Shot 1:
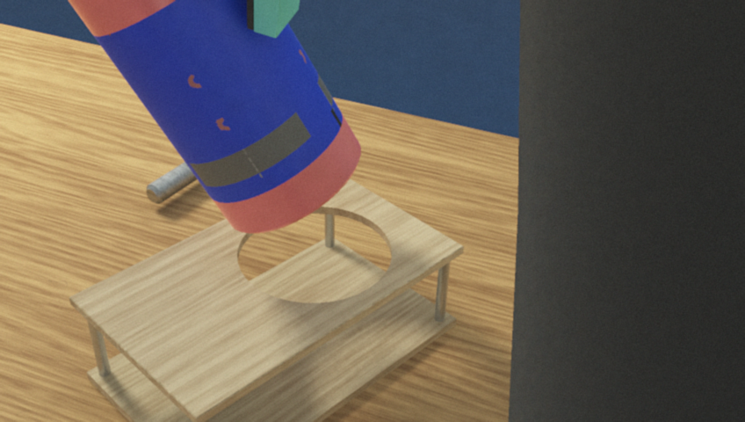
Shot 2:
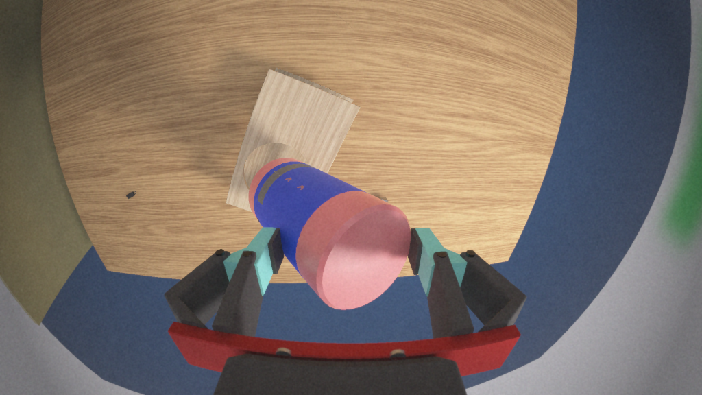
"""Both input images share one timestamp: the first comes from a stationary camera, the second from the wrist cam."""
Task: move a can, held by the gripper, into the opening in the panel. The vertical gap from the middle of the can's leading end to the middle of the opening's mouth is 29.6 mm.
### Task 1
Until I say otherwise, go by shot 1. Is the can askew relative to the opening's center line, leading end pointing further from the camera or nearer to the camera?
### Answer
nearer
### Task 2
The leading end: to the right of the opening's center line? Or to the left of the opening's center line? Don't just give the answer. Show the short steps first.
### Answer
Leading end at [296, 185], opening at [314, 251]
Gap along the axis ≈ 29.6 mm
Pushed straight in, it lands at [298, 242]
Its miss has a component of 16.0 px to the left
Scale that way ≈ 2.34 px/mm
Offset = 16.0 / 2.34 = 6.8 mm
=> left
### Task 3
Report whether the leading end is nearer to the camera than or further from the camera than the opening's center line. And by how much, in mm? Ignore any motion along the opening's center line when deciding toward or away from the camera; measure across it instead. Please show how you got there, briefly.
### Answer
Shot 1: leading end at [296, 185], opening at [314, 251]
Shot 2: leading end at [282, 193], opening at [276, 175]
Let g be the gap along the axis, d the offset away from shot 1's camera, and s the offset to the right in shot 1
s ≈ -6.8 mm
In shot 1 it looks 27.2 mm out along the axis: 0.78 g + 0.62 d + 0.01 s = 27.2
In shot 2 it looks 9.5 mm across the axis (right is positive): 0.71 d - 0.7 s = 9.5
Solving: g = 29.7 mm, d = 6.7 mm
=> further, 6.7 mm
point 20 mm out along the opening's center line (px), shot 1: [314, 213]
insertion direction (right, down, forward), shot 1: [-0.02, 0.81, 0.58]
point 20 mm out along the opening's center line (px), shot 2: [273, 185]
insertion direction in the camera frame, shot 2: [-0.13, -0.50, 0.86]
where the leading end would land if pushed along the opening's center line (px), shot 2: [285, 178]
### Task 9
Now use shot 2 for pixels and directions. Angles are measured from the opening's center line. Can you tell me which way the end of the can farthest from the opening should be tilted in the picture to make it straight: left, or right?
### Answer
Left
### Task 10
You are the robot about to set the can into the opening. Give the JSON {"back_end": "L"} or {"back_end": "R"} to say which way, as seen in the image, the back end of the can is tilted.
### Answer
{"back_end": "R"}
